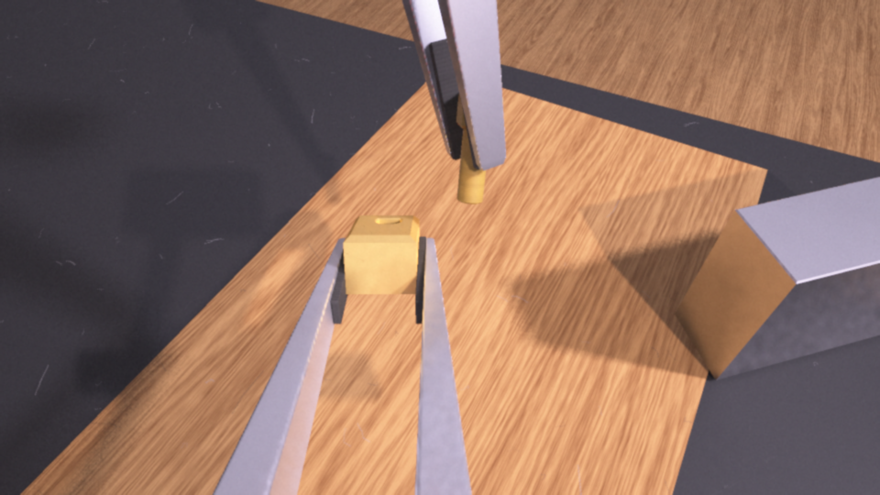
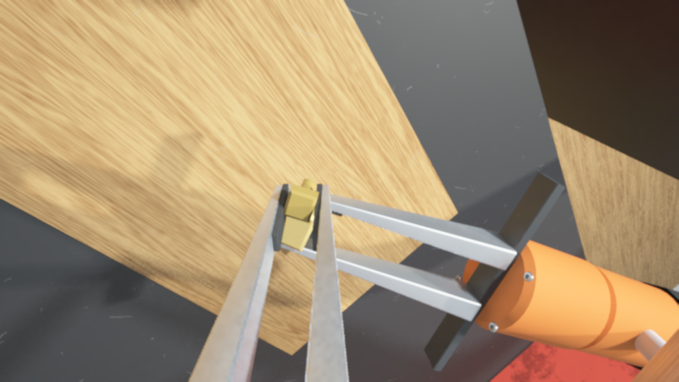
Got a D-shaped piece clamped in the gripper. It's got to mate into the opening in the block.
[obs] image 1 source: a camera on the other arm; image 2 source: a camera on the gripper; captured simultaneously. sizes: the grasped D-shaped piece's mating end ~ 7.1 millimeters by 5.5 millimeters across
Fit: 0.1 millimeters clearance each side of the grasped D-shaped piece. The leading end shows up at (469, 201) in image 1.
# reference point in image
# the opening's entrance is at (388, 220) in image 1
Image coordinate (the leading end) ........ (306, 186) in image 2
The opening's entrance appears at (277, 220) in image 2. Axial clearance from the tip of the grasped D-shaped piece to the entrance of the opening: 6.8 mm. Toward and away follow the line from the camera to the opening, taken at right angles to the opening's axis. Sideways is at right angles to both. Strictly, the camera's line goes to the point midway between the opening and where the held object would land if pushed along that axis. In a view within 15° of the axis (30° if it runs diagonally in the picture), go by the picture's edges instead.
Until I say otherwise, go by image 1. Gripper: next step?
Tilt the D-shaped piece's rear end 5° to the left, pivoting on its leading end. Turn it 6° clockwise, as seen from its rear end. Move the D-shaped piece 22.4 mm to the left and 5.7 mm away from the viewer. Then guide it straight in.
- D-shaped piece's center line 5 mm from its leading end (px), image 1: (471, 183)
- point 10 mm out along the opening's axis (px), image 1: (387, 185)
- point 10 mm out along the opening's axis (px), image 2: (273, 230)
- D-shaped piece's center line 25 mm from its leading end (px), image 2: (300, 204)
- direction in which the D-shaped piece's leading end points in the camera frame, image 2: [0.01, -0.26, 0.97]
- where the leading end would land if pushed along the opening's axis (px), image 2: (308, 181)
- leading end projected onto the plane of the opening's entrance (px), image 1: (469, 225)

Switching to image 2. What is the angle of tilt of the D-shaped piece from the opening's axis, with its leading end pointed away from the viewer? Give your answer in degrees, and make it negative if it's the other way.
5
